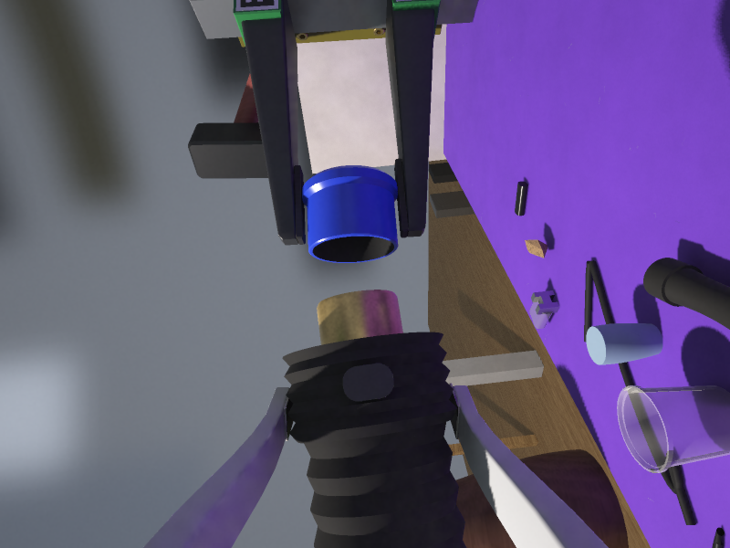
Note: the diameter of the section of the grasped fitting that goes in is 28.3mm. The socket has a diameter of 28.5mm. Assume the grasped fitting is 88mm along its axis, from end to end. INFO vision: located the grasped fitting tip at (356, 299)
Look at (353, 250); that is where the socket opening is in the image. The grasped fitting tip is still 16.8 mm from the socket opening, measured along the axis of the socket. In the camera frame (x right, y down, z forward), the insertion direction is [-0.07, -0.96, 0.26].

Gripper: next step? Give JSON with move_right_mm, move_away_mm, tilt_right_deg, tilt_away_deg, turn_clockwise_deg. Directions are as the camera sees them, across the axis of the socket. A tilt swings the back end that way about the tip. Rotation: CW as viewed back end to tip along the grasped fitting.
{"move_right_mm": 0.0, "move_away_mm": -4.4, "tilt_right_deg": -4, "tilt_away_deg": 0, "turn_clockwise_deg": 0}
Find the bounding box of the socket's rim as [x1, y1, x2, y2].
[312, 236, 394, 262]
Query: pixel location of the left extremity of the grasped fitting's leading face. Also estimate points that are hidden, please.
(318, 305)
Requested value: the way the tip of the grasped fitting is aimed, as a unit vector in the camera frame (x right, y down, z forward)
[-0.14, -0.96, 0.25]
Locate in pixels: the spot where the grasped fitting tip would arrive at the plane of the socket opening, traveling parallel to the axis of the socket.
(353, 254)
